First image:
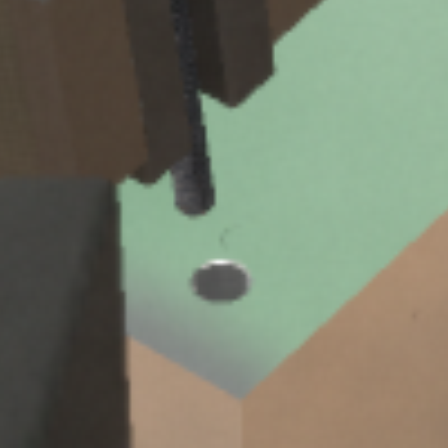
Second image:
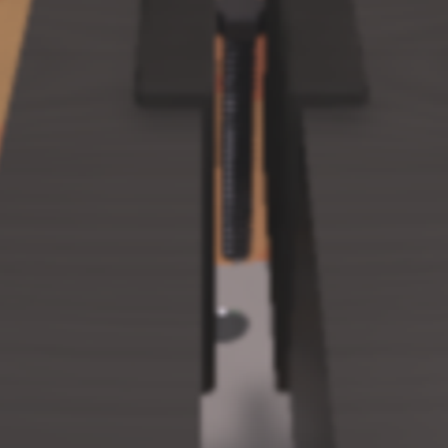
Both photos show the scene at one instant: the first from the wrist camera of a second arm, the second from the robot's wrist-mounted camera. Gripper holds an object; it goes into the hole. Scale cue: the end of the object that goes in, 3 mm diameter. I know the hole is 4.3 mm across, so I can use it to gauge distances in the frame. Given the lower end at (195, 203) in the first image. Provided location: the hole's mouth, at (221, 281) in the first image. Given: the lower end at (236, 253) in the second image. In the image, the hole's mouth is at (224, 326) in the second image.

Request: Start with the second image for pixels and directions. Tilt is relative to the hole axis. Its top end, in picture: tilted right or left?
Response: right
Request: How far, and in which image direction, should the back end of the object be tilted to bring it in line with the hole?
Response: 6° to the left
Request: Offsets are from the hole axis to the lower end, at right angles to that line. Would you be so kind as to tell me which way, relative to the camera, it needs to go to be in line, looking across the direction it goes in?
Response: Away from the camera
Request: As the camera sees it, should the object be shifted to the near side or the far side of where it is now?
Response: the far side
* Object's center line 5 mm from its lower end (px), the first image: (188, 156)
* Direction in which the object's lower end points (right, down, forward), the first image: [0.04, 0.72, 0.69]
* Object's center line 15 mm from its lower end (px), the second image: (238, 114)
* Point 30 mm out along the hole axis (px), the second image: (187, 54)
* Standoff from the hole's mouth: 9 mm
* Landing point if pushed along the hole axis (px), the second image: (245, 328)
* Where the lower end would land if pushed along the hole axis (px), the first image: (199, 292)
